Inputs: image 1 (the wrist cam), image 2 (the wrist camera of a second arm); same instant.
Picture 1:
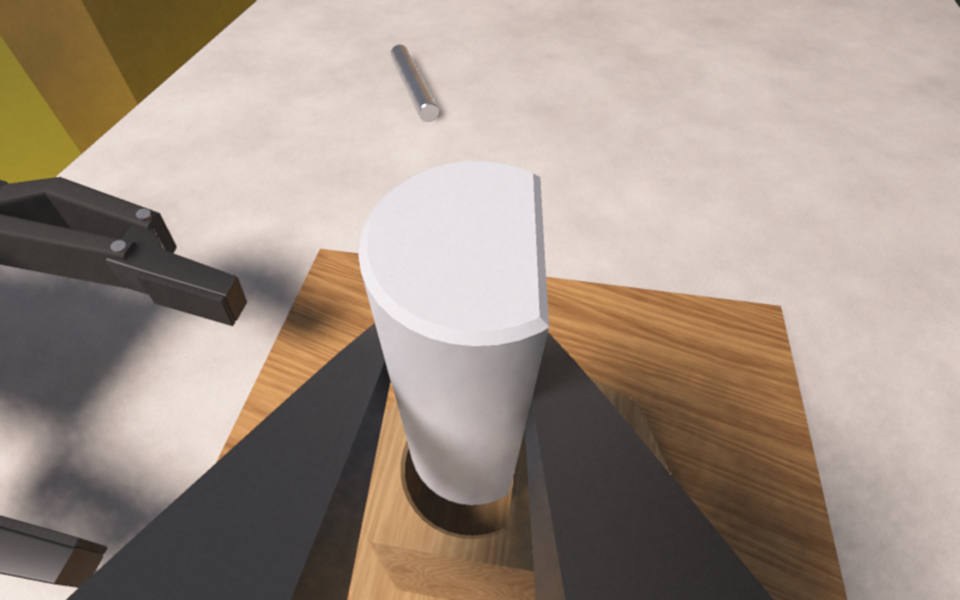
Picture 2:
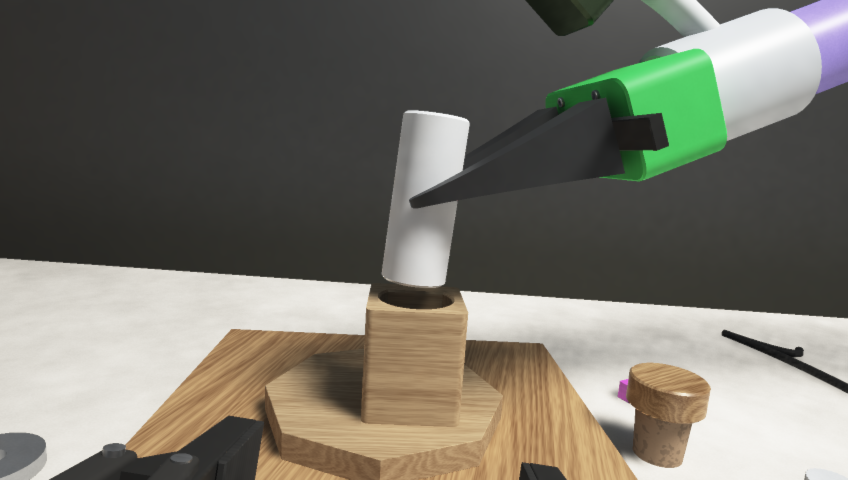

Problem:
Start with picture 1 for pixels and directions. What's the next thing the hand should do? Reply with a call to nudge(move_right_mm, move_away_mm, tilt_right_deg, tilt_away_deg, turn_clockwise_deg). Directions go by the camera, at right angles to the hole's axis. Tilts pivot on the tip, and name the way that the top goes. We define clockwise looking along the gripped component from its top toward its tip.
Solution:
nudge(-0.3, -2.0, -1, 5, 8)
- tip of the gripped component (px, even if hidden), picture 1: (473, 441)
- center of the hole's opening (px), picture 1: (472, 463)
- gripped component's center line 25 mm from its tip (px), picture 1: (473, 399)
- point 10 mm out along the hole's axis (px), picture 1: (472, 446)
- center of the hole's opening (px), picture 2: (416, 297)
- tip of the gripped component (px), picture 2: (413, 280)
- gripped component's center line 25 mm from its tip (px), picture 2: (420, 227)
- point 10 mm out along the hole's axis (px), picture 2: (417, 276)
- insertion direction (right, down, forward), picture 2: [-0.06, 0.98, 0.18]
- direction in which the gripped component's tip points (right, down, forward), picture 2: [-0.14, 0.98, 0.14]
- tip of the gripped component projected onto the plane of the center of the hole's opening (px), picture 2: (412, 297)
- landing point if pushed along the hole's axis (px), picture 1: (473, 455)
